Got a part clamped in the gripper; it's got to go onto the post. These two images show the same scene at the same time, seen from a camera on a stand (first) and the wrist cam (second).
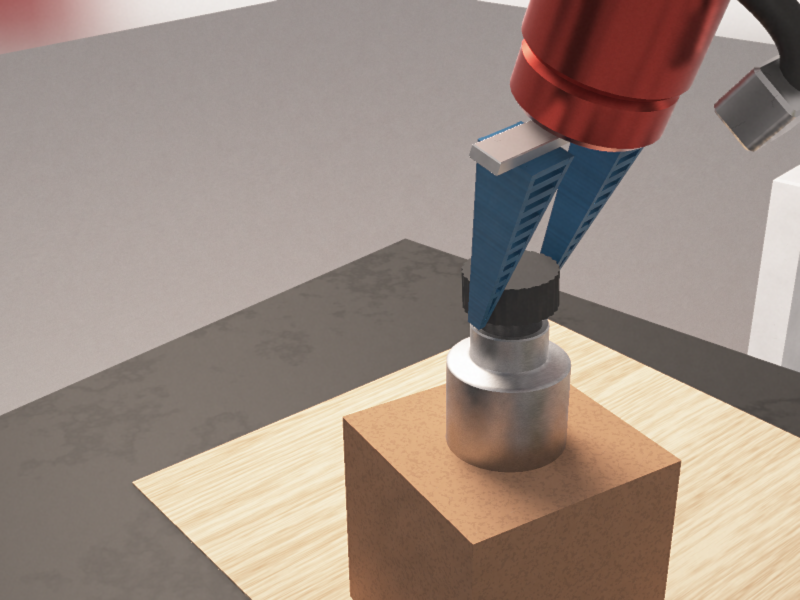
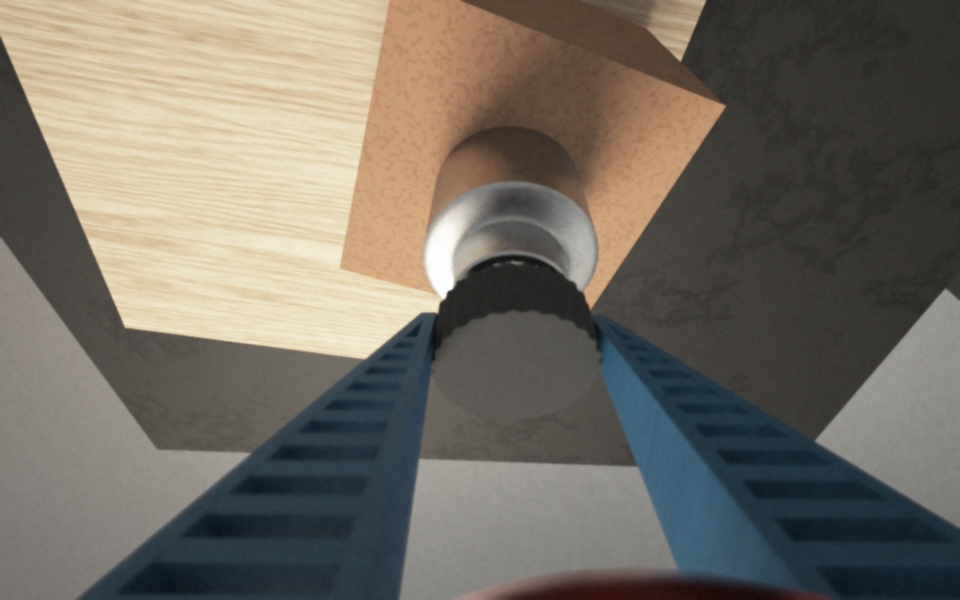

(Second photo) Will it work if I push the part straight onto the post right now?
Yes. It's lined up and straight, so slide it straight on.

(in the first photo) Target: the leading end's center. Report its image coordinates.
(510, 304)

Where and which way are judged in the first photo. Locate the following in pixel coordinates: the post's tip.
(509, 322)

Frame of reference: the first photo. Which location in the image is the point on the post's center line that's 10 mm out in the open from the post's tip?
(510, 302)

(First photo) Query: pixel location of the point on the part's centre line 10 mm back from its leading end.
(510, 284)

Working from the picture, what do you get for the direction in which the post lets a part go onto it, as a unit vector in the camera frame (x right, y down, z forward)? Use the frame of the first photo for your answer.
[0.01, 0.90, 0.44]

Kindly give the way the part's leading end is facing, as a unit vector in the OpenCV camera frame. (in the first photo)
[0.05, 0.90, 0.44]

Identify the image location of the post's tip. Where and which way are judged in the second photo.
(511, 301)

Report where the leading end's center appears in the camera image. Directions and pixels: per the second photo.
(512, 322)

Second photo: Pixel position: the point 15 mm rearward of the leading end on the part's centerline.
(515, 362)

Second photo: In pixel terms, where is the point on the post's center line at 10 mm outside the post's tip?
(512, 324)

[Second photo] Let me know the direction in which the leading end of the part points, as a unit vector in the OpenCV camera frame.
[0.00, -0.68, 0.74]

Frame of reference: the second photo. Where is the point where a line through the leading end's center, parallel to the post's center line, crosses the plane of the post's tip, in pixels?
(511, 301)

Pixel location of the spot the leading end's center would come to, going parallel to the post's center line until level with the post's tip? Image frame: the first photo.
(509, 322)
